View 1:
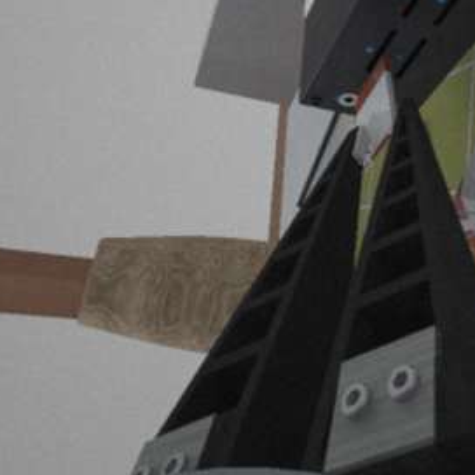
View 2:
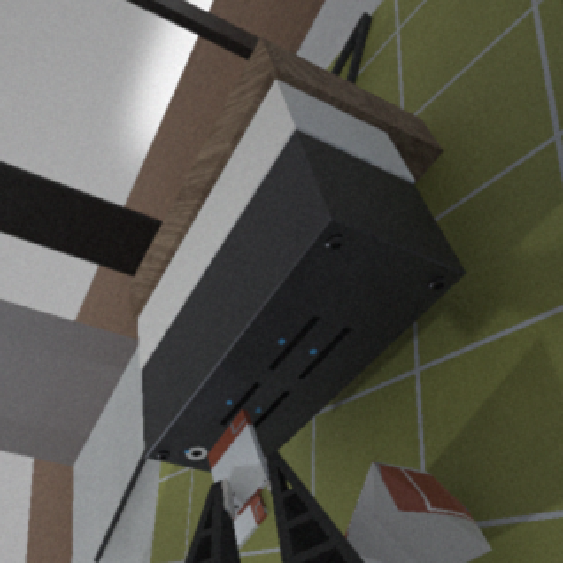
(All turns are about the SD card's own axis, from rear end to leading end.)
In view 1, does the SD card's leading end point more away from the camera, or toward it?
Away
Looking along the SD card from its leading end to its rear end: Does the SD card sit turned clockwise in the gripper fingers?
Yes
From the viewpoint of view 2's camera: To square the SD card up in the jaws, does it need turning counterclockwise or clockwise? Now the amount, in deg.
Clockwise, 30°
